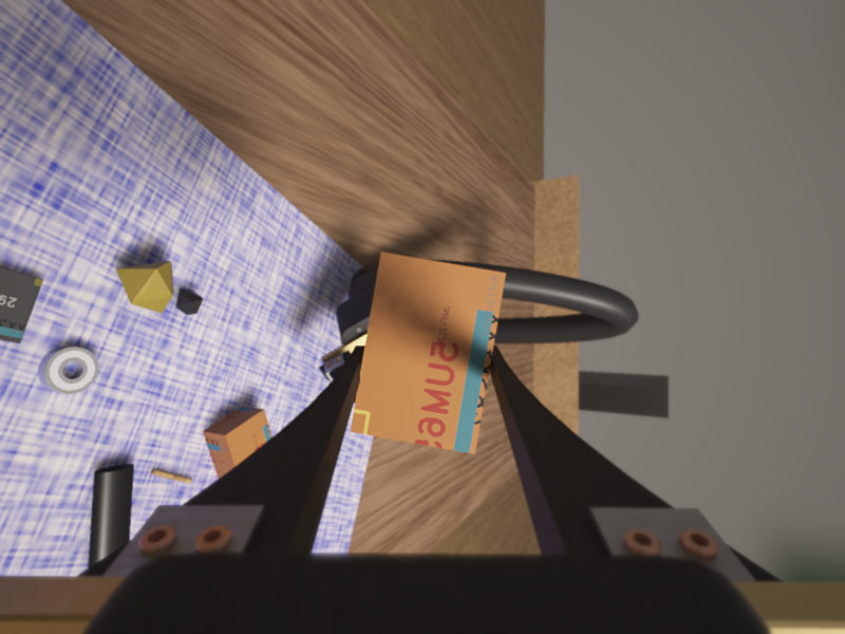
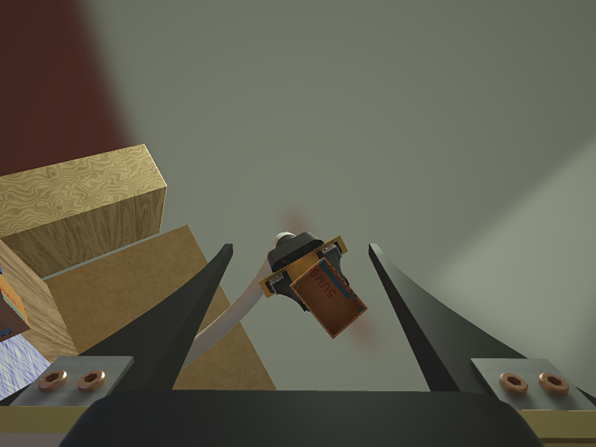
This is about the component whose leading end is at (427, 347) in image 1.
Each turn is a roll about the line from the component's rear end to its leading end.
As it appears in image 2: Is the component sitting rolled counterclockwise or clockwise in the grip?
Counterclockwise
